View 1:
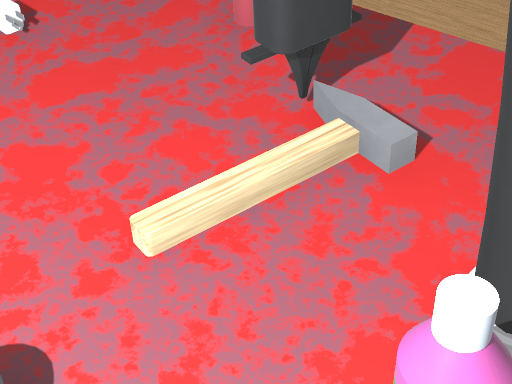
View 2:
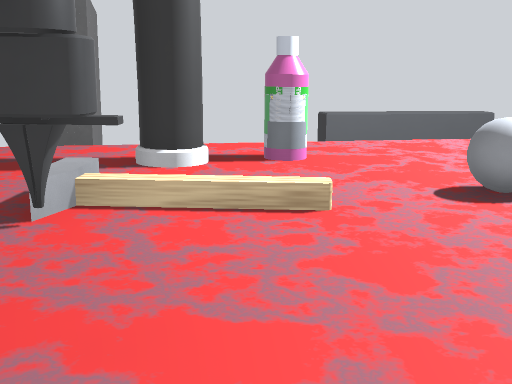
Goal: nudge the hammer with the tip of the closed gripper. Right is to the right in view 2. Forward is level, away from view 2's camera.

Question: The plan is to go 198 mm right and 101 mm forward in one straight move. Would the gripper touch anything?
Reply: Yes.
